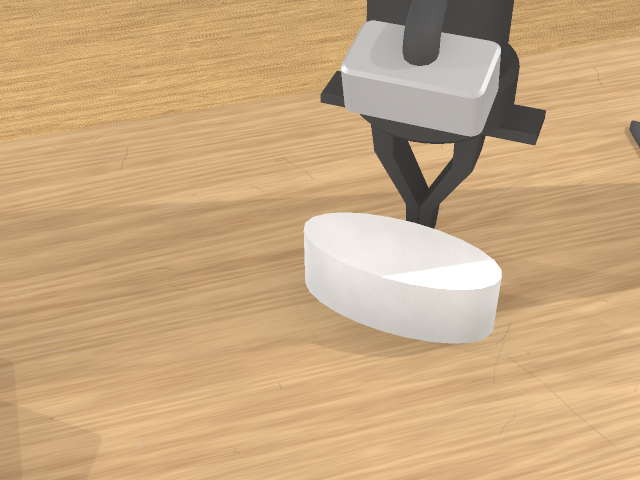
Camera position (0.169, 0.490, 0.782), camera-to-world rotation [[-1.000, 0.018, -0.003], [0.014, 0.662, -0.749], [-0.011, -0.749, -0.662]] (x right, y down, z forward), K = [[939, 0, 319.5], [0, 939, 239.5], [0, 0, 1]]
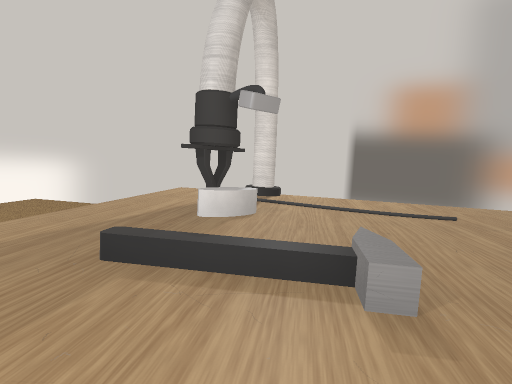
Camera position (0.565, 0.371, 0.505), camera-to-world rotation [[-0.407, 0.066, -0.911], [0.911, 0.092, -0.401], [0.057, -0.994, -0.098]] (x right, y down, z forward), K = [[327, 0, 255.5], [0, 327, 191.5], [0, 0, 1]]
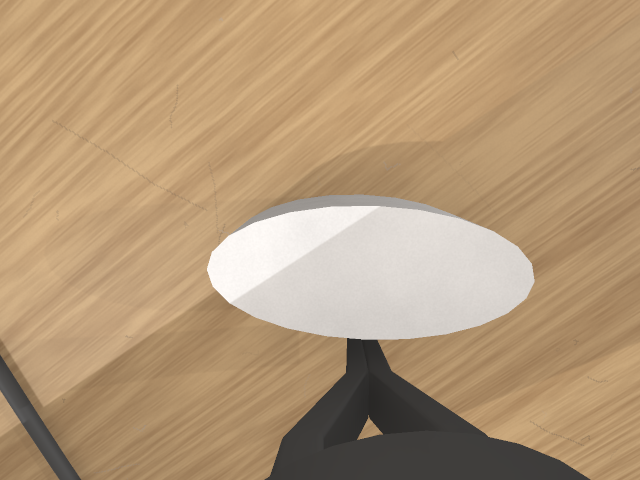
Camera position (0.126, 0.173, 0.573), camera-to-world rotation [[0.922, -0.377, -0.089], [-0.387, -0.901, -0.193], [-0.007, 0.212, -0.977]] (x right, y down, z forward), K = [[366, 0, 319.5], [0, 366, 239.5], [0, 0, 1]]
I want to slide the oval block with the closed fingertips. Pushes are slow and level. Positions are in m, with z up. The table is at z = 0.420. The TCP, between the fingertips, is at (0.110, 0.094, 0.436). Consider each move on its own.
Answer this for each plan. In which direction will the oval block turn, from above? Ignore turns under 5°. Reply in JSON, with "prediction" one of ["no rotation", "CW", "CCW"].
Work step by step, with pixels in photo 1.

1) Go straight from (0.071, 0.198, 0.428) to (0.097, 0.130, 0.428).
Center of mass: (398, 276)
Path: (520, 383) to (450, 286)
Looking along the push, its line passes 0.028 m right of the center of mass.
Pushing on the right turns it counterclockwise.
Answer: {"prediction": "CCW"}

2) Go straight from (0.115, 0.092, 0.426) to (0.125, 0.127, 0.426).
Center of mass: (398, 276)
Path: (410, 243) to (398, 287)
The line of the push goes through the center of mass.
That leaves almost no lever to turn it.
Answer: {"prediction": "no rotation"}

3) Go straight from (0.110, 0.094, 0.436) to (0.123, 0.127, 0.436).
Center of mass: (398, 276)
Path: (421, 231) to (402, 272)
Looking along the push, its line passes 0.001 m left of the center of mass.
That leaves almost no lever to turn it.
Answer: {"prediction": "no rotation"}

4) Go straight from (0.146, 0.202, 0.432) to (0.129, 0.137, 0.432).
Center of mass: (398, 276)
Path: (367, 389) to (393, 293)
Looking along the push, its line passes 0.001 m left of the center of mass.
That leaves almost no lever to turn it.
Answer: {"prediction": "no rotation"}
